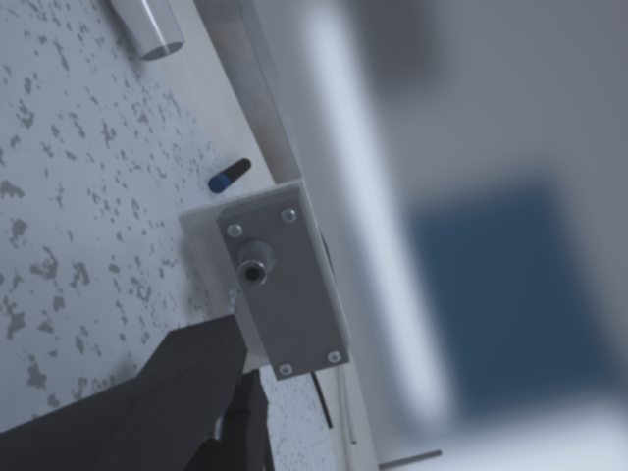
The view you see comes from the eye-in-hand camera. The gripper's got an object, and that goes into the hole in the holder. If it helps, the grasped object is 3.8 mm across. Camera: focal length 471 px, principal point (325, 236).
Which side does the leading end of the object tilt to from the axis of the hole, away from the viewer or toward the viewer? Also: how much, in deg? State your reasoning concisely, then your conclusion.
If it were straight, the object would be seen about 27° from end-on
It's seen about 38° from end-on
Its rear end leans 38 - 27 = 11° away from the viewer, so its leading end points toward the viewer
Final answer: 11 degrees toward

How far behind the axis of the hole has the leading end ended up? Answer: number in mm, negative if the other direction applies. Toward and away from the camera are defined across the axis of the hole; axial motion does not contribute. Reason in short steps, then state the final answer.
Leading end at (235, 291), hole at (252, 274)
Gap along the axis ≈ 11.6 mm
Pushed straight in, it lands at (240, 276)
Its miss has a component of 5.7 px away from the viewer
Scale that way ≈ 2.68 px/mm
Offset = 5.7 / 2.68 = 2.1 mm
Final answer: 2.1
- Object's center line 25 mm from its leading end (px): (226, 348)
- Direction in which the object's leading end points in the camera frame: [-0.07, -0.52, 0.85]
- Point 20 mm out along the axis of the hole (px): (244, 301)
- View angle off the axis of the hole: 25 degrees
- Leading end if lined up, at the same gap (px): (247, 288)
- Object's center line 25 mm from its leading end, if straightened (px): (220, 332)
